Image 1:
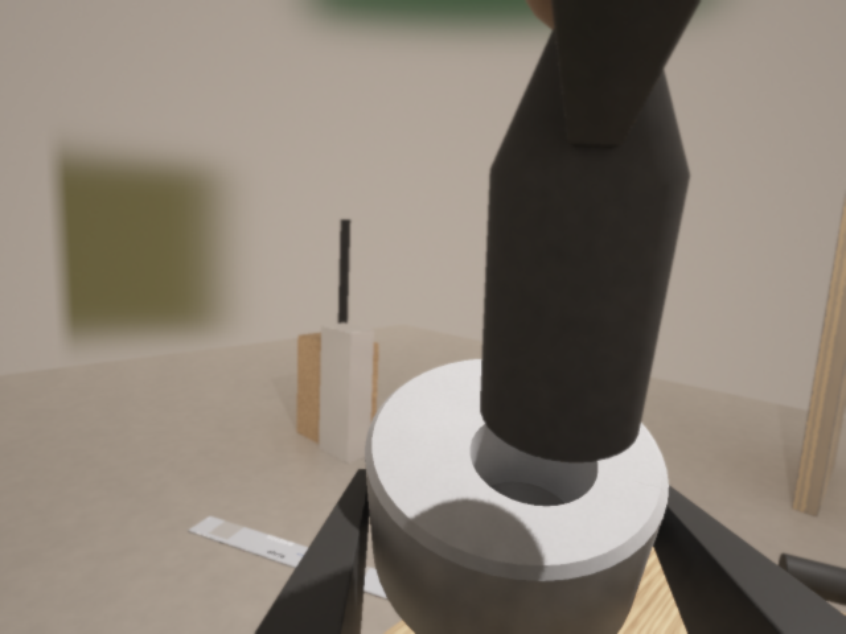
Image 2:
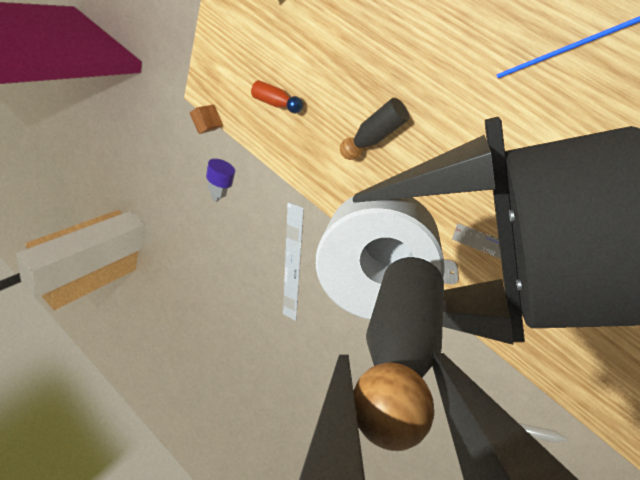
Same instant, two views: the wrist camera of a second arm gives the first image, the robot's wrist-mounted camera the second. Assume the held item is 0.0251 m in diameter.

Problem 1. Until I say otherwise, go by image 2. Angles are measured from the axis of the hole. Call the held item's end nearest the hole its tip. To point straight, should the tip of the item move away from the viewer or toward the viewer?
away
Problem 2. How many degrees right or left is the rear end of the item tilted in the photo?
5.6° left.
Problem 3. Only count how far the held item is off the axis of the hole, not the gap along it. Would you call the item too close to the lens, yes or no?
Yes
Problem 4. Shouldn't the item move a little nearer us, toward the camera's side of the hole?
No
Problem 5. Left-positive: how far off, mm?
-12.1 mm
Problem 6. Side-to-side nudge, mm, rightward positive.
-12.1 mm
